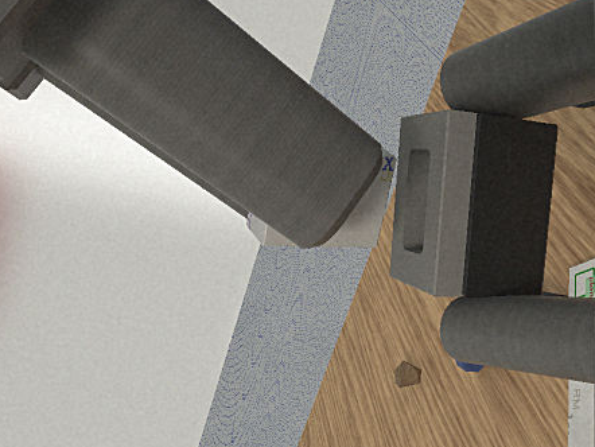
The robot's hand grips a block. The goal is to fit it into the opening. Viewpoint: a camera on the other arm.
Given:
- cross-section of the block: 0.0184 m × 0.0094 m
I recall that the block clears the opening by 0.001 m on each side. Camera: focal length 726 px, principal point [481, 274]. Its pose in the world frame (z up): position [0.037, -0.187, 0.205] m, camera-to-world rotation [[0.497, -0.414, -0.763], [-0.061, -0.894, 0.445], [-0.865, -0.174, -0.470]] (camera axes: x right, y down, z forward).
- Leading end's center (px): [376, 195]
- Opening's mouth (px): [415, 200]
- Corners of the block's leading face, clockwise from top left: [375, 142], [397, 157], [376, 249], [356, 230]
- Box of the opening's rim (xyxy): [402, 148, 430, 255]
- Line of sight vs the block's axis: 61°
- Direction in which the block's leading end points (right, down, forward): [0.80, 0.00, 0.60]
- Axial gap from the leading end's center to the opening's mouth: 8.3 mm
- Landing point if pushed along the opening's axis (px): [416, 198]

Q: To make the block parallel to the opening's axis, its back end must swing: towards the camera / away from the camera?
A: Away

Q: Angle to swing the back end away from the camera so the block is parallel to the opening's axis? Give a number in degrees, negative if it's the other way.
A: 11

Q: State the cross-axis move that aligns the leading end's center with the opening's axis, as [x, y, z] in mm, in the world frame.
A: [-0.4, -0.2, -0.1]

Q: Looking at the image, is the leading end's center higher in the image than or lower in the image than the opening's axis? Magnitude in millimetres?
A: 0.4 mm higher

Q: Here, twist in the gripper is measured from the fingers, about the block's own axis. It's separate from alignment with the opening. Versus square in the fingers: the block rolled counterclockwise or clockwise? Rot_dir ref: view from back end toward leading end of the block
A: Clockwise

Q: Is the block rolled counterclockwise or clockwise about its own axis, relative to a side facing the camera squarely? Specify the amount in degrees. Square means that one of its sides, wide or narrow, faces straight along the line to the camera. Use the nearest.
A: 19° clockwise

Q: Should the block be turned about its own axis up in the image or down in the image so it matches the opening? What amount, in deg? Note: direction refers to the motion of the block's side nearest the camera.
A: 18° up

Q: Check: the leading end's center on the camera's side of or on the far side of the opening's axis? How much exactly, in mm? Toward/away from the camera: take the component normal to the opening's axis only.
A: 0.2 mm to the camera's side

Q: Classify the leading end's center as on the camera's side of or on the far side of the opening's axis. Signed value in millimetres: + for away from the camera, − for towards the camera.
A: -0.2

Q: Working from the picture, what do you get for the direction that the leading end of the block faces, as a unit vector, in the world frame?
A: [-0.06, 0.22, -0.97]
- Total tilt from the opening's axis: 11°
